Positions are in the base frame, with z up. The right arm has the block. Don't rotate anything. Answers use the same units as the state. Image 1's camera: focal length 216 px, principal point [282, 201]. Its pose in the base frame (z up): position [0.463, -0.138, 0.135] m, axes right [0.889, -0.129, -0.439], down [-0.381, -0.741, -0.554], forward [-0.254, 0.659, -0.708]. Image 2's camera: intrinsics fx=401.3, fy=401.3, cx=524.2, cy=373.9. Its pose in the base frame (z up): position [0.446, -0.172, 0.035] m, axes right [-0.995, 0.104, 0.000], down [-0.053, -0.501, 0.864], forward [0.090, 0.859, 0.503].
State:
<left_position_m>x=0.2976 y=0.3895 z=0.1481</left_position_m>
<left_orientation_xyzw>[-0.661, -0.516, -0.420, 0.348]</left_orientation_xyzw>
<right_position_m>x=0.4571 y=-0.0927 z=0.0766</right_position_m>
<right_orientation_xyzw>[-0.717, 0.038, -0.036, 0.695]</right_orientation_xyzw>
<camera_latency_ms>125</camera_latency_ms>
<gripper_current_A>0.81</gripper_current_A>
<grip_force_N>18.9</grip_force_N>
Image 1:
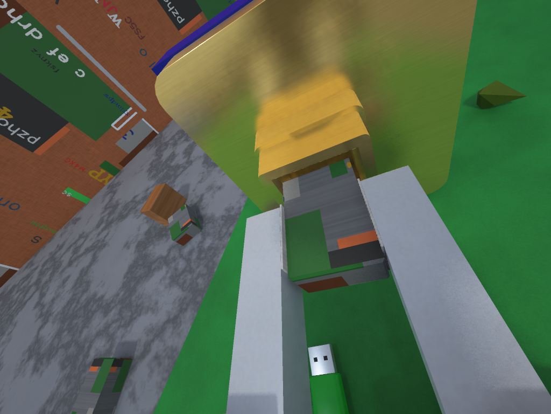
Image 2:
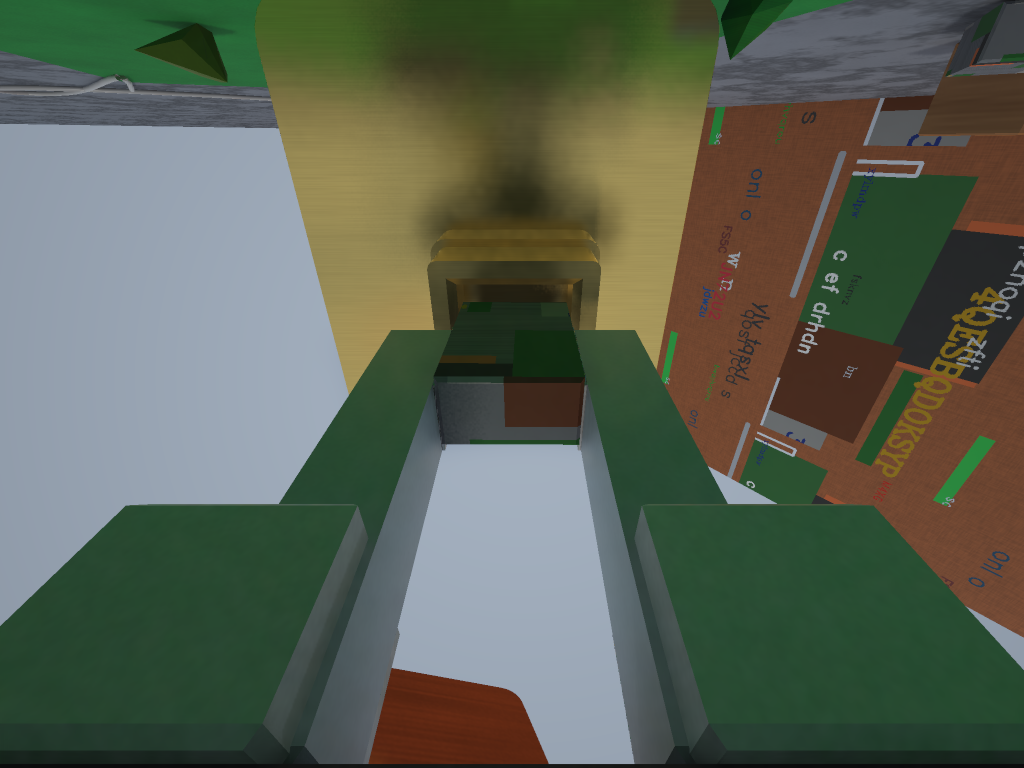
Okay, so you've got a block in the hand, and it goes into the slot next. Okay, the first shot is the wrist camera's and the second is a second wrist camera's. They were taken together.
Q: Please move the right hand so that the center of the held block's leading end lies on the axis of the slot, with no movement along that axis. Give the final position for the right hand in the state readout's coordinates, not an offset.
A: x=0.4572 y=-0.0927 z=0.0749
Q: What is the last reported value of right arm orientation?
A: [-0.717, 0.038, -0.036, 0.695]
